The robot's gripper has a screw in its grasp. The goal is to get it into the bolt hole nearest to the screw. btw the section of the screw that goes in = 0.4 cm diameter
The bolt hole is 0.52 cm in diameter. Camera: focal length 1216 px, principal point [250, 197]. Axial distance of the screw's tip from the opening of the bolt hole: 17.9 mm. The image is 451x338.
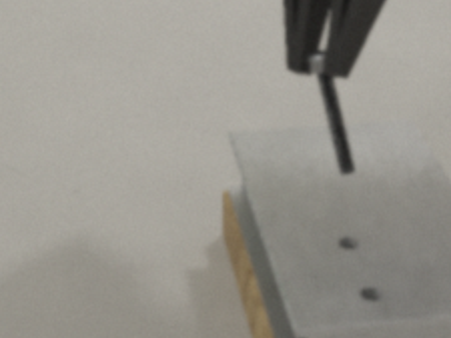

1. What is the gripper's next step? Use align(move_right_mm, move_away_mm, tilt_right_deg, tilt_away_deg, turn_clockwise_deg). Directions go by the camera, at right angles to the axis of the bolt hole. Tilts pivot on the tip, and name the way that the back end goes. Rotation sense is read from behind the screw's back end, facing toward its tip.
align(1.2, -2.9, 16, -10, 0)

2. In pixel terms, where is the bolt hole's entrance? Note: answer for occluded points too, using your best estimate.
[348, 243]

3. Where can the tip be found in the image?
[347, 172]

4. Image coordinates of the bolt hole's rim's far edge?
[348, 237]

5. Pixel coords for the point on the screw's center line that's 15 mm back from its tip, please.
[333, 112]

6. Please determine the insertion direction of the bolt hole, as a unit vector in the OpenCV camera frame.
[-0.01, 0.85, 0.52]

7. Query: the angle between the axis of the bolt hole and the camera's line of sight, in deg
57

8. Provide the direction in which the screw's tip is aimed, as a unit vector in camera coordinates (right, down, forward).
[0.24, 0.91, 0.33]

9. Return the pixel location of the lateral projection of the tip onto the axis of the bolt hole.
[352, 179]

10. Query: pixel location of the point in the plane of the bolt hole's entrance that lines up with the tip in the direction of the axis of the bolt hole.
[343, 236]

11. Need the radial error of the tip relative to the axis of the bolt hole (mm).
3
